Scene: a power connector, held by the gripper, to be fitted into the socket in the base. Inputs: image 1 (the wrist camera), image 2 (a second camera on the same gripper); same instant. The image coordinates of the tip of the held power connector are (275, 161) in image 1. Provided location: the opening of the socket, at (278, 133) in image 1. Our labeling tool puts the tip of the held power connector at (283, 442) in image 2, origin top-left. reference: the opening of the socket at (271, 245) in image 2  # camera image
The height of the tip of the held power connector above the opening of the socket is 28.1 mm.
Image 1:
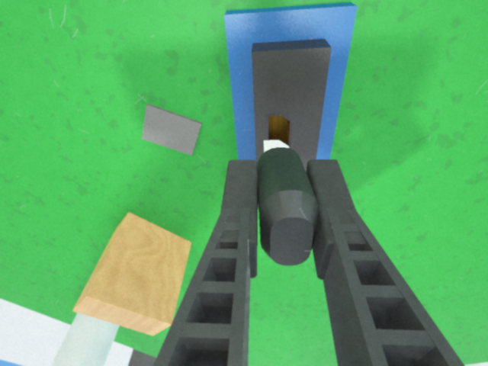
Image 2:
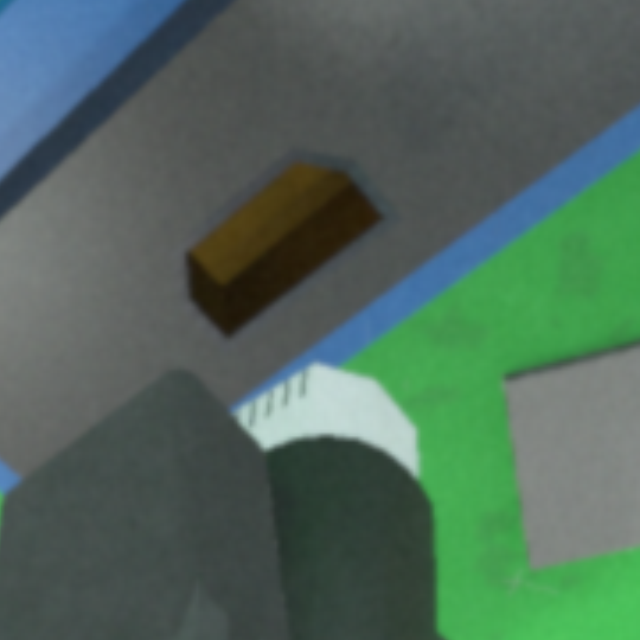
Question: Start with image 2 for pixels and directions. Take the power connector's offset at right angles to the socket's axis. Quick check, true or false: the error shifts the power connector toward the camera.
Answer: False

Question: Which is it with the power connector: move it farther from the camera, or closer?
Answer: Move it closer to the camera, 4.2 mm.

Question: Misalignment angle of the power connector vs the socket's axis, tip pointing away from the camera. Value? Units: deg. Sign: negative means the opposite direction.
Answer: -2.4

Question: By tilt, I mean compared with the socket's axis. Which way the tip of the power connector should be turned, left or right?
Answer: It should be turned to the left.

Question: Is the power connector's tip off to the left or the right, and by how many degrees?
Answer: The right, 9.1°
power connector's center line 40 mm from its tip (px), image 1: (288, 228)
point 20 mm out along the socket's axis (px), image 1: (281, 157)
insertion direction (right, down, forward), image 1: [0.05, -0.65, 0.76]
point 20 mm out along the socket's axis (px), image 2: (289, 346)
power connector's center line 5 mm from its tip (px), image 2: (279, 480)
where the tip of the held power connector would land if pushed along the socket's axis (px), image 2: (260, 287)
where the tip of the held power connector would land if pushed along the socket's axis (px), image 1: (273, 127)

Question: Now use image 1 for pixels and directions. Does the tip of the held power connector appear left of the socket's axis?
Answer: yes
